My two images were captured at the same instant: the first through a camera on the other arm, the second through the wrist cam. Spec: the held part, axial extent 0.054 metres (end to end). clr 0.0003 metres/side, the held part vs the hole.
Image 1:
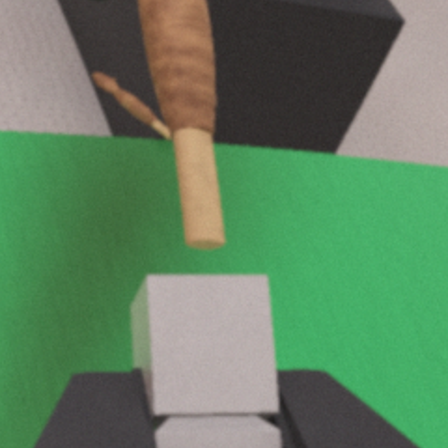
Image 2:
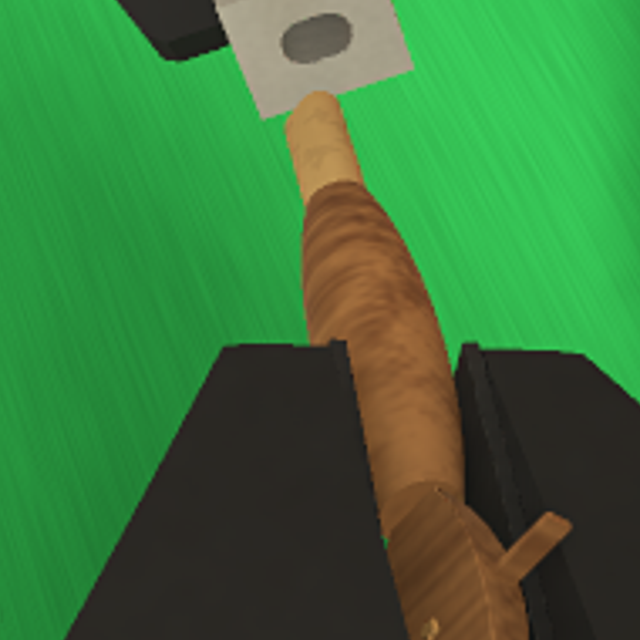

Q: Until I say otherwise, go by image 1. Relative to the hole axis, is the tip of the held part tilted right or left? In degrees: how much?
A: Right, 1°
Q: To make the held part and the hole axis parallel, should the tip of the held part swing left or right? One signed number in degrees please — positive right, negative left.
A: -1
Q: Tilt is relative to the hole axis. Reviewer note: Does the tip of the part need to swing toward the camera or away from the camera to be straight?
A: The tip needs to swing 4° toward the camera.
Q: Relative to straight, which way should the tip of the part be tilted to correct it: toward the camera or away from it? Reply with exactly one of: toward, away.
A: toward
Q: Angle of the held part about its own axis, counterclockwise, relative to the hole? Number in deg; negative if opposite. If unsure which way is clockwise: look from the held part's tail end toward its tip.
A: 37
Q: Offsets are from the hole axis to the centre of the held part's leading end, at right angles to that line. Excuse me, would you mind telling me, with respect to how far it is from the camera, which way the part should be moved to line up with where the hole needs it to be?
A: Nearer the camera
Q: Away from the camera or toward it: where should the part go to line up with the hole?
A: Toward it
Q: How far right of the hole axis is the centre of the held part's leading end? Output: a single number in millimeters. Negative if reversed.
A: 1
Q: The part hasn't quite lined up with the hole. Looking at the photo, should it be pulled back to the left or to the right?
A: It should be pulled back to the left.
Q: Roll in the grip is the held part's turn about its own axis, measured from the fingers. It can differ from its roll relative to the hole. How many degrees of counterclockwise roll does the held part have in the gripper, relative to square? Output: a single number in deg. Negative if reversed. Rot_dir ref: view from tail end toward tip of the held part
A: -29
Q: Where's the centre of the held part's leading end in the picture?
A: [205, 244]
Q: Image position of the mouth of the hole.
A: [196, 291]
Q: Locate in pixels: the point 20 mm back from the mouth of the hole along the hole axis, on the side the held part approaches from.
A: [178, 99]
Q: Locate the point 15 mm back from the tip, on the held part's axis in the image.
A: [187, 102]
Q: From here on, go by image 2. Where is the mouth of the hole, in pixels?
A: [317, 39]
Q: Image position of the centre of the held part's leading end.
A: [311, 117]
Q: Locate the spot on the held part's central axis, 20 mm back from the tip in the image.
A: [362, 294]
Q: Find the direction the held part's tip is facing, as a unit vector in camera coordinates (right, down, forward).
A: [0.06, -0.56, 0.83]
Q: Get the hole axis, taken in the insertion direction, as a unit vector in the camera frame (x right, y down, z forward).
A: [0.06, -0.62, 0.78]
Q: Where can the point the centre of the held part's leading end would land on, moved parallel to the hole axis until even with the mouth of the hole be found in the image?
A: [301, 72]
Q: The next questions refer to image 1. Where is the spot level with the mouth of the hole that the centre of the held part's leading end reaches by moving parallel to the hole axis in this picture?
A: [210, 297]
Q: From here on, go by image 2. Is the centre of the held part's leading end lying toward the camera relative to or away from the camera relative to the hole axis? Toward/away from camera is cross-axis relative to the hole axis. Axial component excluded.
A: Away
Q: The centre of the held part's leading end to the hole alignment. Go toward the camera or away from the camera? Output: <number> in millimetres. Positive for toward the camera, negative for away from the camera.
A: 2
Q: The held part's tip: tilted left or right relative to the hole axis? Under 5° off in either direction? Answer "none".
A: none
